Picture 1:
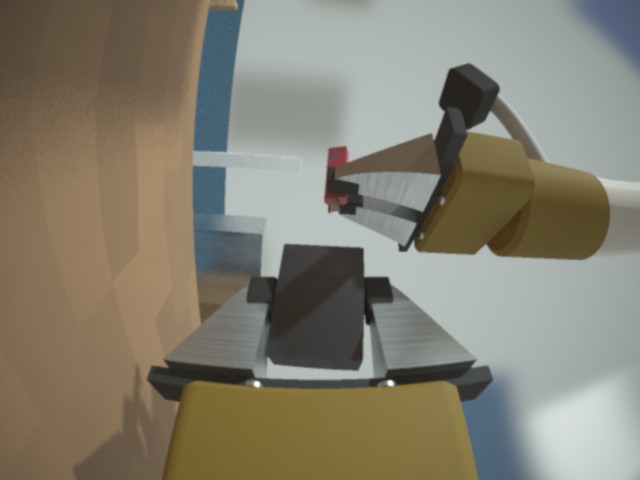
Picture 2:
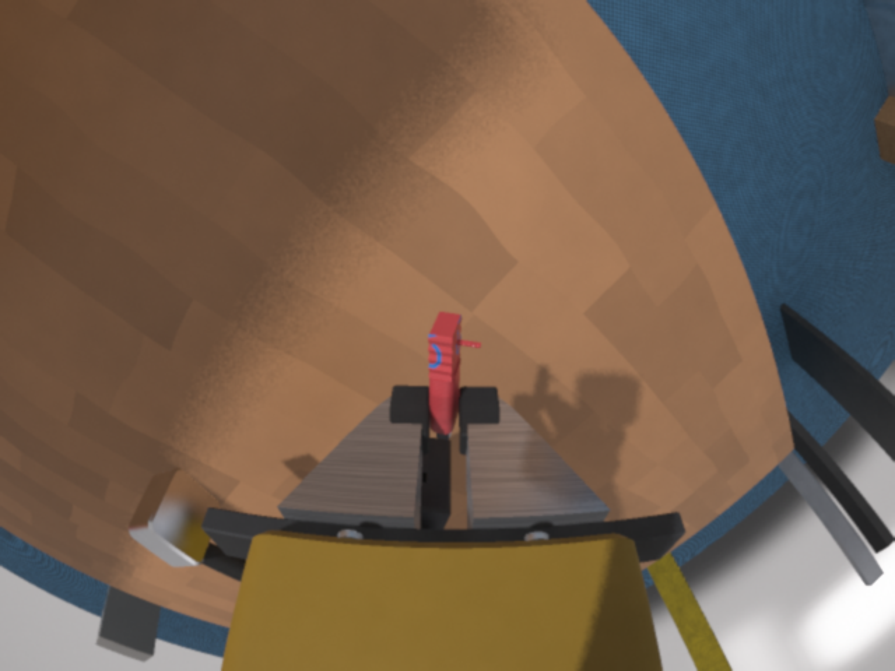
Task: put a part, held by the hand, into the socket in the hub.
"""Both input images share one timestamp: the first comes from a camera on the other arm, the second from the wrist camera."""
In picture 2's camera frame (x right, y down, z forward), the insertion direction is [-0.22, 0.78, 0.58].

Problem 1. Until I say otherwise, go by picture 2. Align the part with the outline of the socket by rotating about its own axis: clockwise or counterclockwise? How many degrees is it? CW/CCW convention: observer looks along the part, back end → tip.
Can't tell exactly from this view: probably between 1° counterclockwise and 31° counterclockwise. I'd look again from closer, or from another side.

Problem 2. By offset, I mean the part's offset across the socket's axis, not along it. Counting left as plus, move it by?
3 mm

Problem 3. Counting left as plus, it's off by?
-3 mm

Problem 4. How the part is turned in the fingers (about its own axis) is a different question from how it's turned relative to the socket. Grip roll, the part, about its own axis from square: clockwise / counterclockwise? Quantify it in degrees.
Hard to tell from this view: probably between 34° clockwise and 4° clockwise. A closer look or another angle would help.

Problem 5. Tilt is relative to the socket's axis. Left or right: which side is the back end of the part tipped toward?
Left

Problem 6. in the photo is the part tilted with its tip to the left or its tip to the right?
right

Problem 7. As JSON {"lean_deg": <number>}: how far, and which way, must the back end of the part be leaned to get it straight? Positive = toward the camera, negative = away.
{"lean_deg": -3}

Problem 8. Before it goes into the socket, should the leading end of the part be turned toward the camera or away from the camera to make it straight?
toward
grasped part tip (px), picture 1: (334, 213)
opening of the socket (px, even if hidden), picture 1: (332, 252)
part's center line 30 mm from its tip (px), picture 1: (337, 163)
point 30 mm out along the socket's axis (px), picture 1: (335, 199)
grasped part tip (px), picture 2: (444, 434)
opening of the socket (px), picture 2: (421, 477)
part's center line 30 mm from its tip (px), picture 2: (445, 356)
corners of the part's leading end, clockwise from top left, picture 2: (439, 428), (452, 430), (449, 440), (436, 438)
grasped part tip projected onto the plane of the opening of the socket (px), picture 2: (429, 477)
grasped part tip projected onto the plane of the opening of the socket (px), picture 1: (331, 256)
